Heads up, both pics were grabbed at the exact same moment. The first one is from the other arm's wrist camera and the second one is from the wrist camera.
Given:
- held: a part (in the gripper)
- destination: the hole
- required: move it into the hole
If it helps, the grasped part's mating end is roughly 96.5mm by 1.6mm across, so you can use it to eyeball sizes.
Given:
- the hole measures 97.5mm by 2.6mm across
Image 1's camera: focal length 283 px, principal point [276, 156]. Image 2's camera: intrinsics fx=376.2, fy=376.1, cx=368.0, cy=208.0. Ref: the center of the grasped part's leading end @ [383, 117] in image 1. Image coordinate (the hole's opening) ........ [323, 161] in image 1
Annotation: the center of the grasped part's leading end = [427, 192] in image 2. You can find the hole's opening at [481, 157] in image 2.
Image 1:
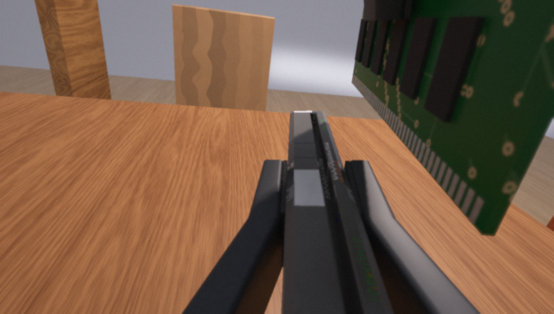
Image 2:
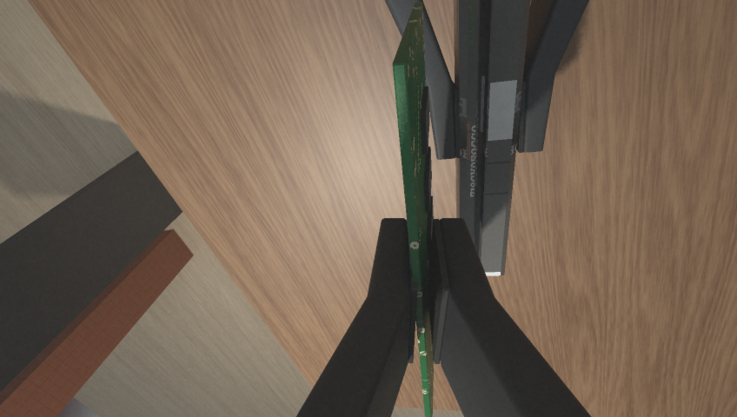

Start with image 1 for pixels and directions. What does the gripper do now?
Swing the part's back end 3.9° left, pivoting on its leading end. Move the part 15.3 mm left and 6.3 mm toward the camera. Then guide it straight in.

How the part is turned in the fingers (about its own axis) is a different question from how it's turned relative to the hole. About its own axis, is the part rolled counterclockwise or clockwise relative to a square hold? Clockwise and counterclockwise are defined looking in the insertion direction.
counterclockwise

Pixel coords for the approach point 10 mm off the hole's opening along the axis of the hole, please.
[325, 128]

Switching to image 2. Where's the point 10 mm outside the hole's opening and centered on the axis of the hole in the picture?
[486, 175]

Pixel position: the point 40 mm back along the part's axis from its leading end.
[420, 305]

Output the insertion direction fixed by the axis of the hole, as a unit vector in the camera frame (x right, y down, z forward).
[0.09, -0.60, 0.80]

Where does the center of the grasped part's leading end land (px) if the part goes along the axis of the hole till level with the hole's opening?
[426, 170]

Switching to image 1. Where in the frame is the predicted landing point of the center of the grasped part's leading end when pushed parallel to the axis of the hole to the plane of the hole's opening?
[377, 157]

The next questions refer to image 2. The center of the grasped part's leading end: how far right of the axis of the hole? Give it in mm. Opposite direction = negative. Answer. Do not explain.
-16.5

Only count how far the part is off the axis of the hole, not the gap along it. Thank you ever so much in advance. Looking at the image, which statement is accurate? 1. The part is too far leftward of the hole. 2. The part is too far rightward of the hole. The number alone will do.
1

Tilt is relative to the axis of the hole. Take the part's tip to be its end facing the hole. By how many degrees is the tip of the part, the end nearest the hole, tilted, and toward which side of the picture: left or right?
3.9° to the right
